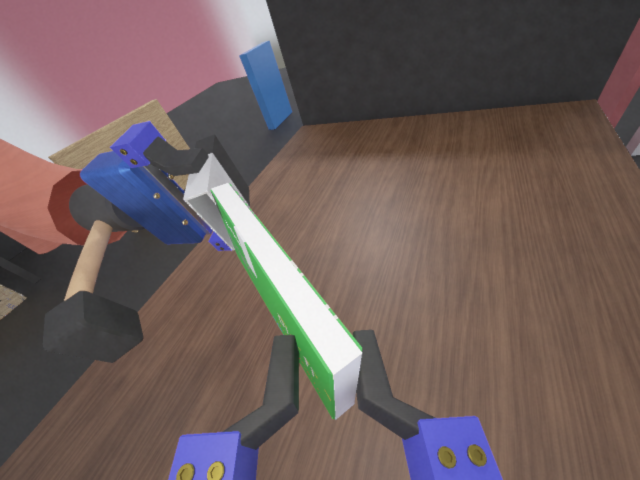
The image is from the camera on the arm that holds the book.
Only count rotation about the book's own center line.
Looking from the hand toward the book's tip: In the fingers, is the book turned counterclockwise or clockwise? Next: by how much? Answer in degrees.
1° counterclockwise
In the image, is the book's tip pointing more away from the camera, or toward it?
away
